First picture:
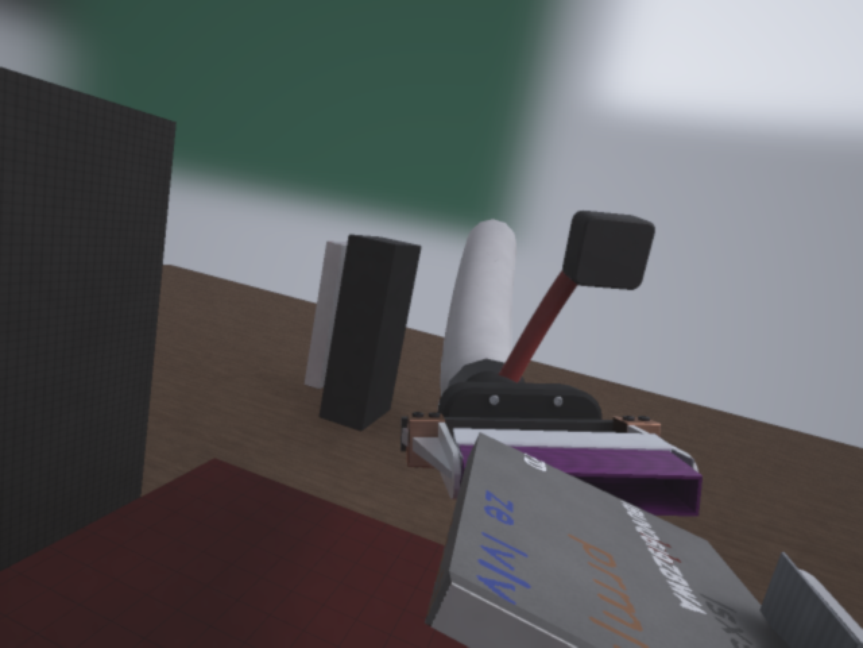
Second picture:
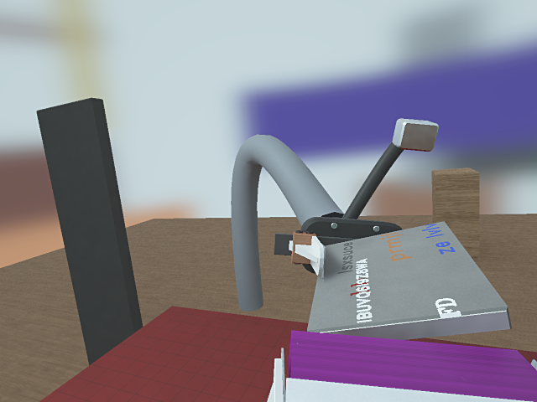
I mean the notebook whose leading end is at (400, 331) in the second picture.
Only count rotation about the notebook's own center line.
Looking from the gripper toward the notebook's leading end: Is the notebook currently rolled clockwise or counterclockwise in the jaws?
Clockwise
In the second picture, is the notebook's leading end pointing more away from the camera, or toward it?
Toward
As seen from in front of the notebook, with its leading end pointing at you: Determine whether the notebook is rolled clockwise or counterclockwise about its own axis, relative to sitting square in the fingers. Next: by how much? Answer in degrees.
22 degrees counterclockwise
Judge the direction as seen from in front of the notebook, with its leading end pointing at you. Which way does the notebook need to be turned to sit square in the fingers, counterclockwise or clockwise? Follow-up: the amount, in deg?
22 degrees clockwise
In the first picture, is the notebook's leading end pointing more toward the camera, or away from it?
Away
